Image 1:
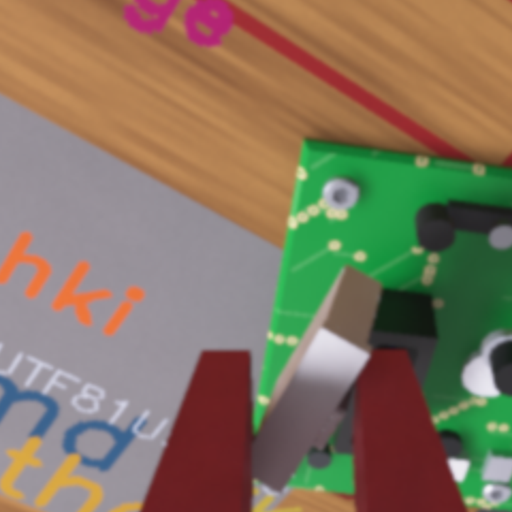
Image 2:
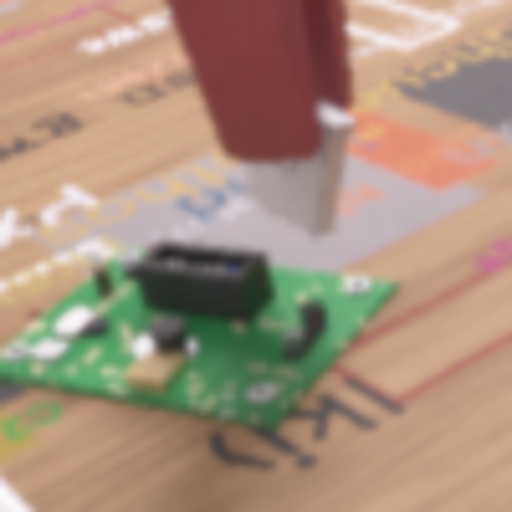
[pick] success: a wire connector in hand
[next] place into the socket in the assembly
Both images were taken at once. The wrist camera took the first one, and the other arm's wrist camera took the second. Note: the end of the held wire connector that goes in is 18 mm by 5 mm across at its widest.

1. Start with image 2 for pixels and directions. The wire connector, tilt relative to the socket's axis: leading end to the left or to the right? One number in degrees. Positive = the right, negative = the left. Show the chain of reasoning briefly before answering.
Leading end at (288, 216)
10 mm back along its center line: (296, 162)
If it were straight, that would be at (278, 163)
The difference has a component of 18.3 px to the right
At about 5.89 px/mm, that's 18.3 / 5.89 = 3.1 mm
Its back end leans asin(3.1 / 10) = 18° that way, so its leading end points to the left
Answer: -18
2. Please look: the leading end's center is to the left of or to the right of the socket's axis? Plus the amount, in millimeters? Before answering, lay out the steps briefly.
Leading end at (288, 216), socket at (199, 258)
Gap along the axis ≈ 4.5 mm
Pushed straight in, it lands at (293, 239)
Its miss has a component of 96.4 px to the right
Scale that way ≈ 5.75 px/mm
Offset = 96.4 / 5.75 = 16.8 mm
Answer: 16.8 mm right
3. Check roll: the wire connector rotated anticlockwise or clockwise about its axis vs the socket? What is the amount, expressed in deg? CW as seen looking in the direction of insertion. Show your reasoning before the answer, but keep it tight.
Across its leading end, its midline runs from (254, 196) to (324, 236)
Matched to the socket, that would run from (244, 200) to (334, 232)
So it's rolled about 17° clockwise
Answer: 17 degrees clockwise
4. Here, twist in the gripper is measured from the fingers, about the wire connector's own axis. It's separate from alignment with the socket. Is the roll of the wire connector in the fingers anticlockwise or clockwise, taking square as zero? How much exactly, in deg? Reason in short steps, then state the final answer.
Across its leading end, its midline runs from (254, 196) to (324, 236)
Square in the fingers, that would run from (240, 202) to (337, 229)
So it's rolled about 28° clockwise
Answer: 28 degrees clockwise
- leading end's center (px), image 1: (328, 333)
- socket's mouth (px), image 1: (383, 399)
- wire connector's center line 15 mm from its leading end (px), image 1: (309, 390)
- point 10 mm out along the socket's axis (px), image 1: (387, 453)
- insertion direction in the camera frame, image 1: [0.00, -0.70, 0.72]
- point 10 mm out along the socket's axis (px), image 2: (186, 207)
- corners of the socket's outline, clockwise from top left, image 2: (146, 260), (163, 245), (252, 256), (235, 271)
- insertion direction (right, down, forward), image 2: [0.11, 0.82, 0.57]
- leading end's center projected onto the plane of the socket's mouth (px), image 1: (328, 310)
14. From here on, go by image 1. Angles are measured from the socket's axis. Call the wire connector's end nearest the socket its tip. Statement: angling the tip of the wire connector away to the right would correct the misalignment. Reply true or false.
false
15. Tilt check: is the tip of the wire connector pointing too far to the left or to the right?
right
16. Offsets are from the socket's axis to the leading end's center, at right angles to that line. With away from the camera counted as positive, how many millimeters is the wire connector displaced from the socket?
-15.5 mm
